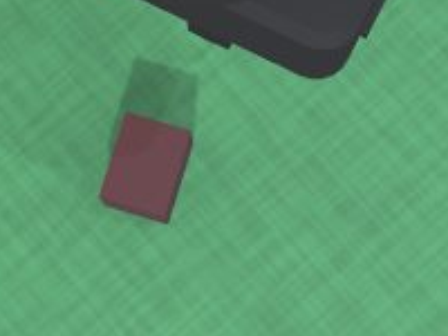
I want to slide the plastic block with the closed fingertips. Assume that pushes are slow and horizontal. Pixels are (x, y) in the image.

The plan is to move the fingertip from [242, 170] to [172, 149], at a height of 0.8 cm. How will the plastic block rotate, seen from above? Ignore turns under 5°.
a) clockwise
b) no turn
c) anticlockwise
c
